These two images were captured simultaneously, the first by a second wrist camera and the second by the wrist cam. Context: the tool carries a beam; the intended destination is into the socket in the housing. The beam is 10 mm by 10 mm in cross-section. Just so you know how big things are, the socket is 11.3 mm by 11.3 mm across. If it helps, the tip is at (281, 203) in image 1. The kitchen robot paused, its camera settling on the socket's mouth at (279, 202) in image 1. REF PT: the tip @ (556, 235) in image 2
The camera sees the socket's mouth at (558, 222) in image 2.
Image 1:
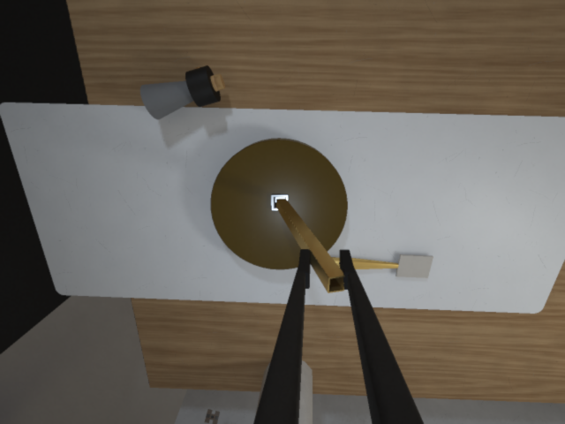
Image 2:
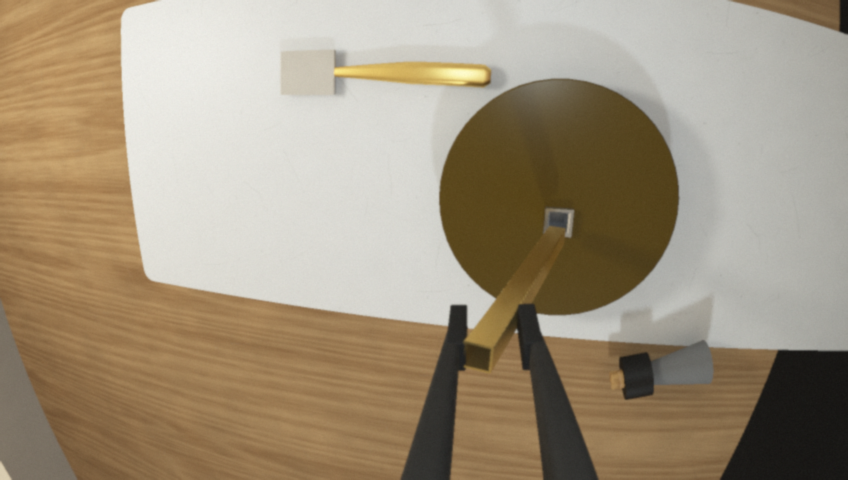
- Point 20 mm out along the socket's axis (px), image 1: (278, 209)
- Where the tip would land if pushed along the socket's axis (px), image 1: (281, 199)
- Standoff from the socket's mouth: 12.3 mm
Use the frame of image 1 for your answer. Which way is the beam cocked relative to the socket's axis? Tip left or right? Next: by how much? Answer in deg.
Left, 14 deg
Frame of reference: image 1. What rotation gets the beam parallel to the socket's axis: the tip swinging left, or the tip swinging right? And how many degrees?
Right, 14 deg
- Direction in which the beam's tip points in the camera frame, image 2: [0.44, -0.28, 0.85]
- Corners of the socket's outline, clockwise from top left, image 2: (550, 213), (568, 214), (567, 232), (548, 231)
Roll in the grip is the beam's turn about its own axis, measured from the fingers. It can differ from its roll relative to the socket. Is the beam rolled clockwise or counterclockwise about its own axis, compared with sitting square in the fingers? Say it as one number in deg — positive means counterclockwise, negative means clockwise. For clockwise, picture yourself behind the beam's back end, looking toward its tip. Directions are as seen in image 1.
-4
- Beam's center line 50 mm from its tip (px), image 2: (538, 264)
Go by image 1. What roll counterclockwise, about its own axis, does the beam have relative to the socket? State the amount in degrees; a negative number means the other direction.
0
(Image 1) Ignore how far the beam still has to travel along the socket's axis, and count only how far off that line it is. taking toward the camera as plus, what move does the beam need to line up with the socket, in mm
-3.9 mm
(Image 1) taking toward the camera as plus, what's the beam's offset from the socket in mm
+3.9 mm
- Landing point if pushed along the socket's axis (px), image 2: (554, 228)
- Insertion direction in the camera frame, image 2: [0.20, -0.33, 0.92]
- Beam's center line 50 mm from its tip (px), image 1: (294, 222)
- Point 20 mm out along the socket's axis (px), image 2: (561, 233)
